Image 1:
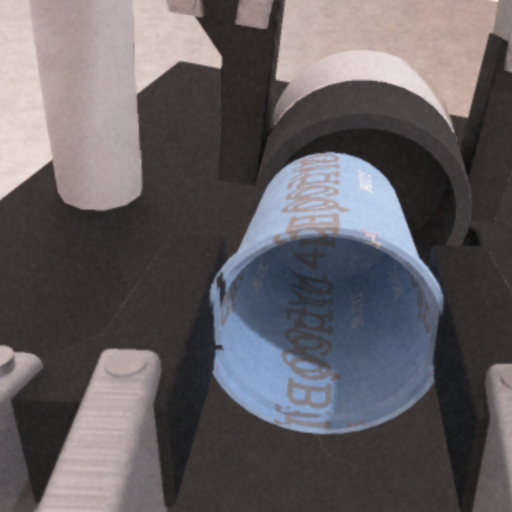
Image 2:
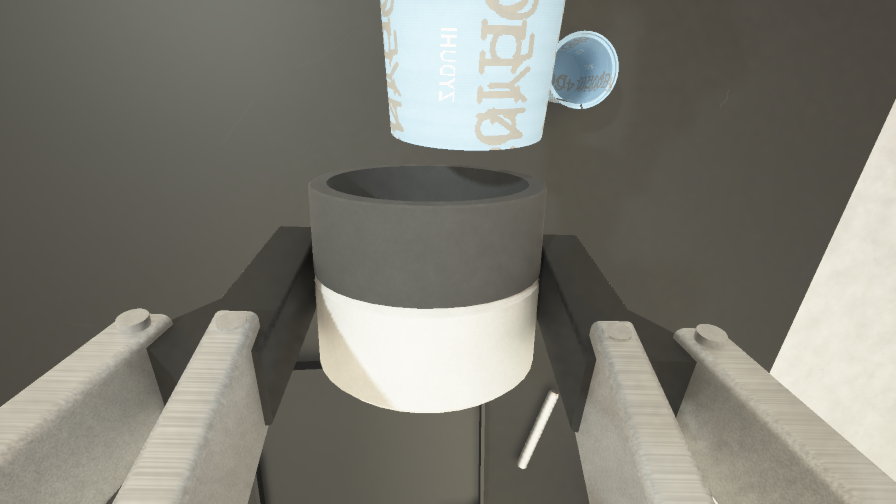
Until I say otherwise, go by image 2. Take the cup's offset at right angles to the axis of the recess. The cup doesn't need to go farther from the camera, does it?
Yes, it does.
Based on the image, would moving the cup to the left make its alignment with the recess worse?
No
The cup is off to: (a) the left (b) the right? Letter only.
b
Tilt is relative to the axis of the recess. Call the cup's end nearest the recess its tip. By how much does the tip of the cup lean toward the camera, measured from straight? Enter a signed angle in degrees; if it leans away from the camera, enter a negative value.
-7°
